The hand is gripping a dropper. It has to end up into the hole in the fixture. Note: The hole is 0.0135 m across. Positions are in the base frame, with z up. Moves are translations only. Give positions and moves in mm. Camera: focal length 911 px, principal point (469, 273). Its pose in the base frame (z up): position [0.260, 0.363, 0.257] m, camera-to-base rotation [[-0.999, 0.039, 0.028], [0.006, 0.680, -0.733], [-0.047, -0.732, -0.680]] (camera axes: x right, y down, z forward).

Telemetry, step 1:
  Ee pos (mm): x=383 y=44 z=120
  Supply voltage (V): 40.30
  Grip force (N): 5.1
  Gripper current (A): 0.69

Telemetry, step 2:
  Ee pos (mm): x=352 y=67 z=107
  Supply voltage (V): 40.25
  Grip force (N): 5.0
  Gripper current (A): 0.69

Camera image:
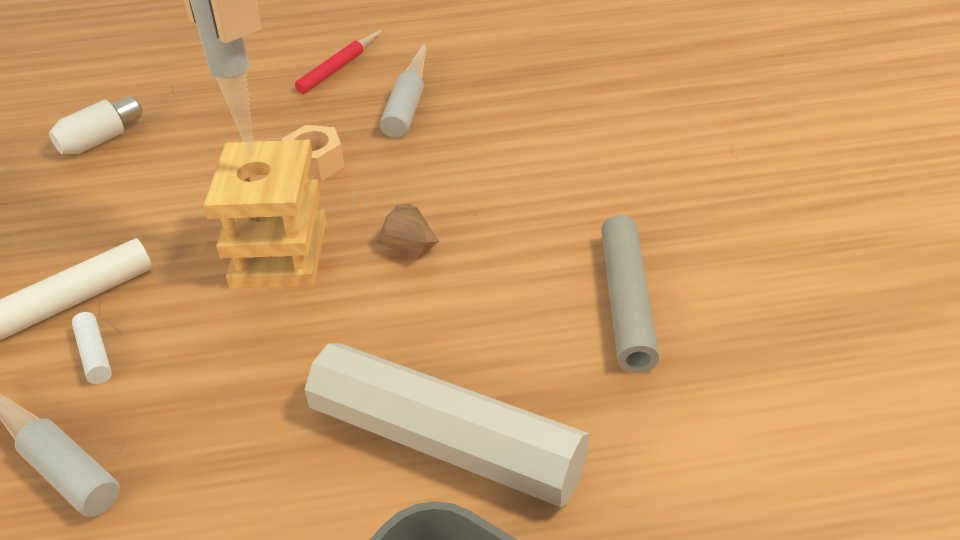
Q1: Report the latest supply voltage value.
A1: 40.25 V
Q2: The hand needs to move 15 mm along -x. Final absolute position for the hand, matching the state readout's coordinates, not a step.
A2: x=337 y=67 z=107
